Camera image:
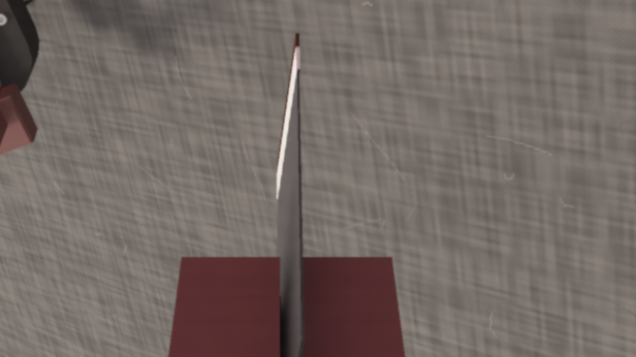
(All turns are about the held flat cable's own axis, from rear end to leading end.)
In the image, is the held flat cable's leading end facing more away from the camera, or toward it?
away
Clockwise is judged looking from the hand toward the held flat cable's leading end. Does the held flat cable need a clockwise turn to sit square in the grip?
no
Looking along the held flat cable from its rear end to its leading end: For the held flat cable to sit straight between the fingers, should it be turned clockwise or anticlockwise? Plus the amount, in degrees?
anticlockwise, 7°
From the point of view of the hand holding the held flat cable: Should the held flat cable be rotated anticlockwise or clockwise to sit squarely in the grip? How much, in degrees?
anticlockwise, 7°
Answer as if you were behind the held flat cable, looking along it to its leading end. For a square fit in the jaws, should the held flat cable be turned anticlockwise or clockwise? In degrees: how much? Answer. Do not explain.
anticlockwise, 7°
